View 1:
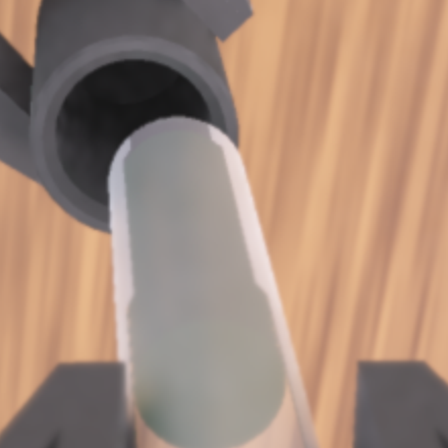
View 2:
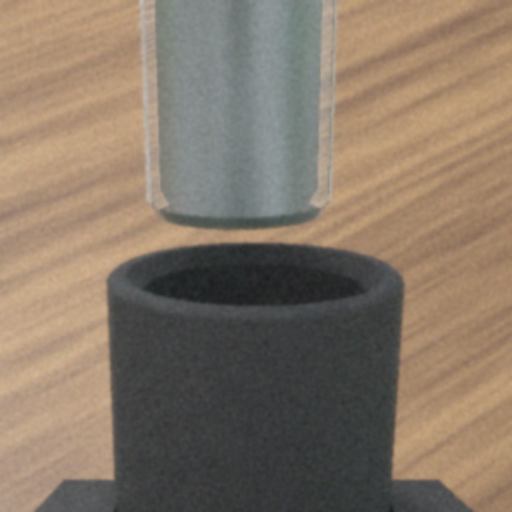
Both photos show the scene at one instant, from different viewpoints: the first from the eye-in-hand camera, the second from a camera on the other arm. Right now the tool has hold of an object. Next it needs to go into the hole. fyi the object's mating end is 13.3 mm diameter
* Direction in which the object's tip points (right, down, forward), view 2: [0.01, 0.90, 0.44]
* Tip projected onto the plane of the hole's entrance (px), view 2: [238, 257]
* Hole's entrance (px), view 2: [255, 272]
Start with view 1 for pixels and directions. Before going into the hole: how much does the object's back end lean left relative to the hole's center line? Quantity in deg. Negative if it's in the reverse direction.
0.0
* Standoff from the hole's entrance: 3.3 mm
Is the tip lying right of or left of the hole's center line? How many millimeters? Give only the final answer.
3.6 mm right
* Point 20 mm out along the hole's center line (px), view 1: [143, 225]
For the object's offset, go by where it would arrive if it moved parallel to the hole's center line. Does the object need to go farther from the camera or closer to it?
Closer to the camera, by 3.1 mm.
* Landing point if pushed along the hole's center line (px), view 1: [174, 166]
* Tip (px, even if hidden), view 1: [176, 179]
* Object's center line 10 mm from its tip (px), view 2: [238, 65]
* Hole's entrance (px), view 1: [135, 141]
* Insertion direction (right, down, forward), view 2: [0.00, 0.90, 0.43]
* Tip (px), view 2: [239, 212]
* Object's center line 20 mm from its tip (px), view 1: [190, 266]
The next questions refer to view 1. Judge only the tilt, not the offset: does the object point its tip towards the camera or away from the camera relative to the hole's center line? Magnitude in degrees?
0.9° away
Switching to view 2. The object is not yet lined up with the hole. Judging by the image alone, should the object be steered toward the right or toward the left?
Toward the right
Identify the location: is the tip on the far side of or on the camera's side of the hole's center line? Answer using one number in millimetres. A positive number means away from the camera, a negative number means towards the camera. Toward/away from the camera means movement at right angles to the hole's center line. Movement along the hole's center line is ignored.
4.6
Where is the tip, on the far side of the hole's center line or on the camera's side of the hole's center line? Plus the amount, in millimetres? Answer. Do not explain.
4.6 mm to the far side
